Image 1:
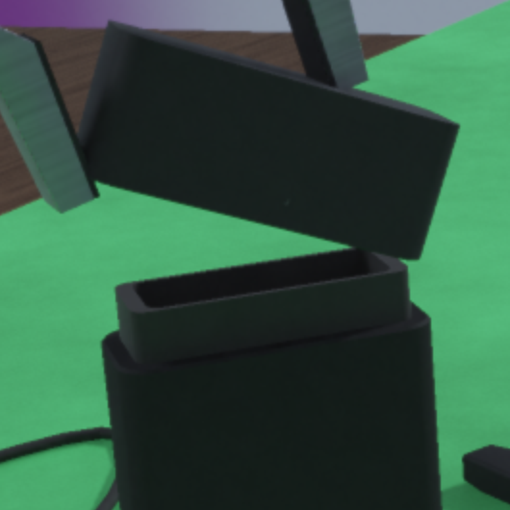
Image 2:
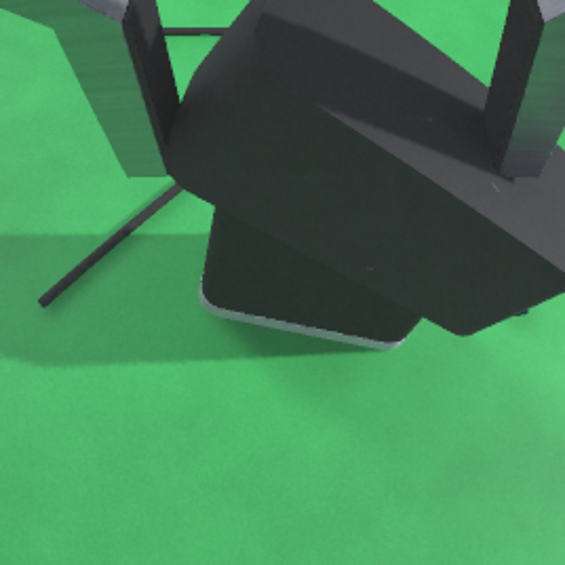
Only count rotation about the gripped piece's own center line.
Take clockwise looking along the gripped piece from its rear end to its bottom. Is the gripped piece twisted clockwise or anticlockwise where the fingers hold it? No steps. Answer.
clockwise

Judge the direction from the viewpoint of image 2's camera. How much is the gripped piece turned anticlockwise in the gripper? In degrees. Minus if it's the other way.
-9.8
